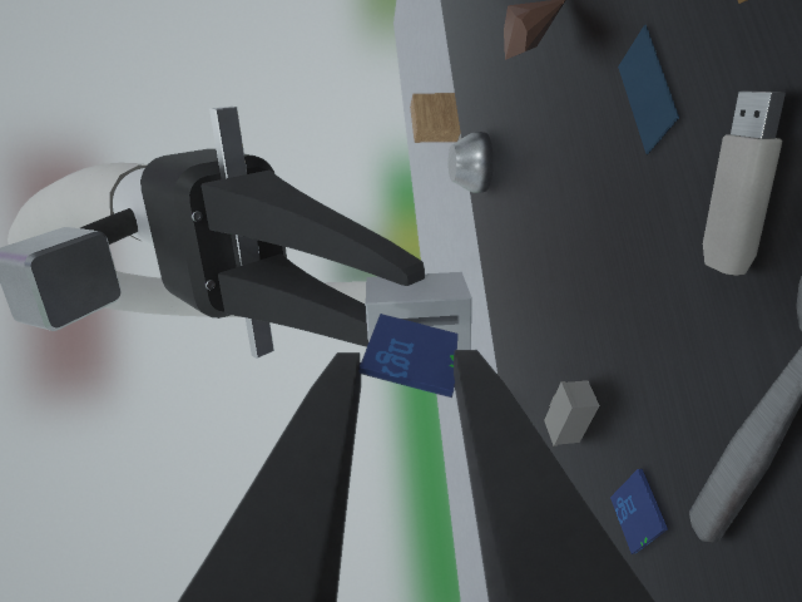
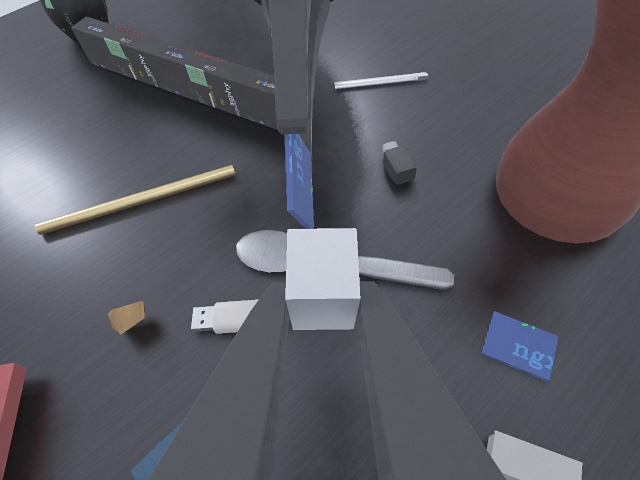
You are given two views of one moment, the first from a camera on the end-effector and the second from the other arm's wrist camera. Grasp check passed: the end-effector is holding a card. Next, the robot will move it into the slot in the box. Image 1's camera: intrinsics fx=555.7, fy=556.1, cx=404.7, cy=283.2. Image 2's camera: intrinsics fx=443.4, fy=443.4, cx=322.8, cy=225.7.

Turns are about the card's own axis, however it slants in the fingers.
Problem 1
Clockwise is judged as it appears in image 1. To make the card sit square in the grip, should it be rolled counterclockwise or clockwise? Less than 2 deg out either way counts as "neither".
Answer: counterclockwise
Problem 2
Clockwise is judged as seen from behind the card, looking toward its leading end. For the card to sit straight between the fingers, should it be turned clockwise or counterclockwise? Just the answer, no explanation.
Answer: counterclockwise
